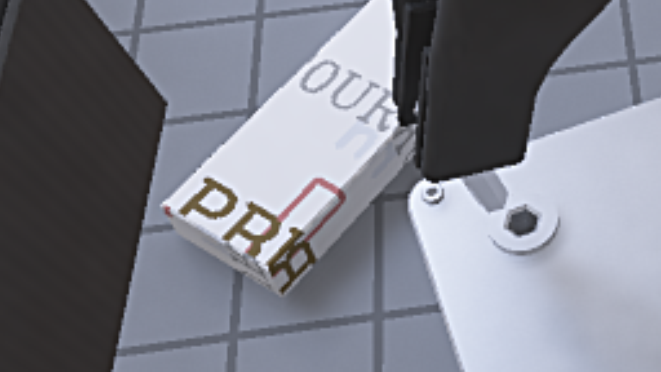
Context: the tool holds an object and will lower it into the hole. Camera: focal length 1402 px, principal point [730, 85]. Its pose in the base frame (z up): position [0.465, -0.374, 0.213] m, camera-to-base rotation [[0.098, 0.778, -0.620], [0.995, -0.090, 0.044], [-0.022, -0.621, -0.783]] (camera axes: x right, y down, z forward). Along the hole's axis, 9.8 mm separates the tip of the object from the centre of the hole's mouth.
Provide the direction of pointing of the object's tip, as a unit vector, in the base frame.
[-0.27, 0.05, -0.96]

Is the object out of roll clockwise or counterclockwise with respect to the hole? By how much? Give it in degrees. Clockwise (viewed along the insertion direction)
6° clockwise

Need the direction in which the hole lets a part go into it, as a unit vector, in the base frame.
[0.00, 0.00, -1.00]

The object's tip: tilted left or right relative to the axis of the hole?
Right

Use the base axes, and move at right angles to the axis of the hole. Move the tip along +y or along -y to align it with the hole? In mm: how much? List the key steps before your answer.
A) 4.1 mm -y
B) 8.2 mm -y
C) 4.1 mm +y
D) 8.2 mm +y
Move right ≈ 4.2 mm, along [-0.21, 0.98, 0.00]
Move to the far side ≈ 0.1 mm, along [-0.98, -0.21, 0.00]
y: 4.2 × 0.98 + 0.1 × -0.21 = 4.1 mm
=> C

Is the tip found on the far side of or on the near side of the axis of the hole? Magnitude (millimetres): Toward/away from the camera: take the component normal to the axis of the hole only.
0.1 mm to the near side

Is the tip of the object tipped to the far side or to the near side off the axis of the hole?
Far side

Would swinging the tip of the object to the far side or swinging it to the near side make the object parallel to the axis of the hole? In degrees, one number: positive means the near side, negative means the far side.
15

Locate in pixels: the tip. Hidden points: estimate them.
[493, 198]

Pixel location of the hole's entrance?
[522, 220]

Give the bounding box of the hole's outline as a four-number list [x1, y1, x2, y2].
[507, 207, 537, 234]

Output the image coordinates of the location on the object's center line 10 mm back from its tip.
[482, 181]

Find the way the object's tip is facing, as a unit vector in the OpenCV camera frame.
[0.05, 0.38, 0.92]

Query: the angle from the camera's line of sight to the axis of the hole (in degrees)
34

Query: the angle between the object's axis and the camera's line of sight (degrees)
22

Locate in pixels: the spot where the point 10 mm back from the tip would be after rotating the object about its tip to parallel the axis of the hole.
[485, 167]

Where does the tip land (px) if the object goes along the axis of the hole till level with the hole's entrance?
[501, 227]
